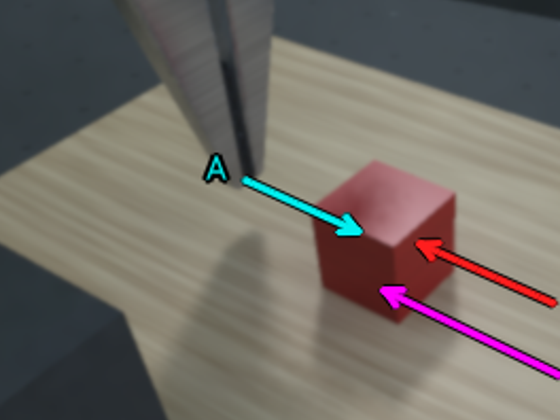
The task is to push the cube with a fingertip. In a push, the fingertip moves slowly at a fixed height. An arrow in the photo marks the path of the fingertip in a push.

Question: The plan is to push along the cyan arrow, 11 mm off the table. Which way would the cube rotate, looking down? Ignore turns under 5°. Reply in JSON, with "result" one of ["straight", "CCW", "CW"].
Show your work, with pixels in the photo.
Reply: The push goes from (245, 180) to (357, 231).
In the photo, it goes mostly right.
The center of mass is at (386, 241).
The push's line passes through the center of mass.
Pushing right, through the center of mass, slides it with almost no turn.
Answer: {"result": "straight"}
